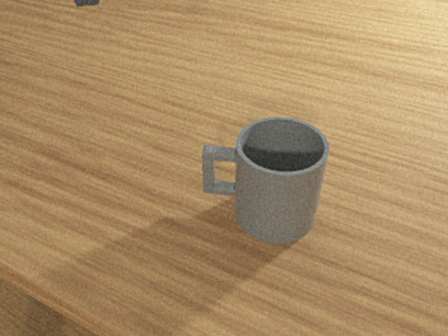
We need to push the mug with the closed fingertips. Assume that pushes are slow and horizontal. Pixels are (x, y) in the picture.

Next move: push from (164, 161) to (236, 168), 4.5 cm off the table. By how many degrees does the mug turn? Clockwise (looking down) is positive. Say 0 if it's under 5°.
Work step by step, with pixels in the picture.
In the picture, it goes mostly right.
The center of mass is at (270, 184). Projected to the push's height, it's at (271, 173).
The push's line passes through the center of mass.
Pushing right, through the center of mass, slides it with almost no turn.
Answer: 0
